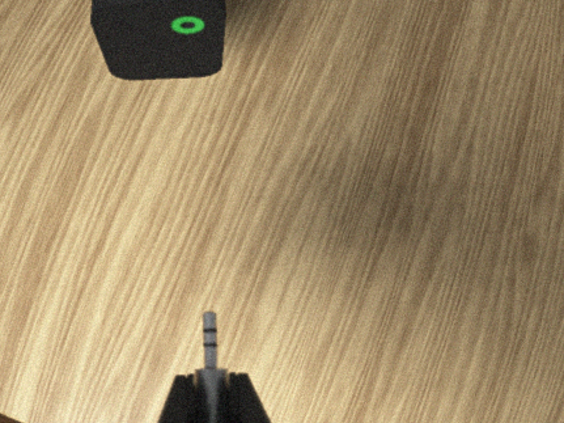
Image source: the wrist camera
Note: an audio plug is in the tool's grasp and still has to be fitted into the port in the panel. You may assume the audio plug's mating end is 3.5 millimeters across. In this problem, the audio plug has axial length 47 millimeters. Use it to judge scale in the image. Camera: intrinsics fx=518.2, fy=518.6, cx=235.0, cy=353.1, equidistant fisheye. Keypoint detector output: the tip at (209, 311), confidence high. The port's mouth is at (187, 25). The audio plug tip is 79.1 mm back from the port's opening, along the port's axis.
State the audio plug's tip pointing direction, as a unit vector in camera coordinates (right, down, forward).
[-0.03, -1.00, -0.02]

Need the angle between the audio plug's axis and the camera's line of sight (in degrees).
86°

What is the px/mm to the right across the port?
3.7

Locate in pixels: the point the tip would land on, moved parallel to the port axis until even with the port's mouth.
(203, 23)

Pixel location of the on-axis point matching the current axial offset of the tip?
(191, 311)

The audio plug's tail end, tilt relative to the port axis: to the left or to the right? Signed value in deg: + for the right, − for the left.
0

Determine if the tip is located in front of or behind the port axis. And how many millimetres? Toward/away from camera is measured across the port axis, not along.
In front, 0.7 mm
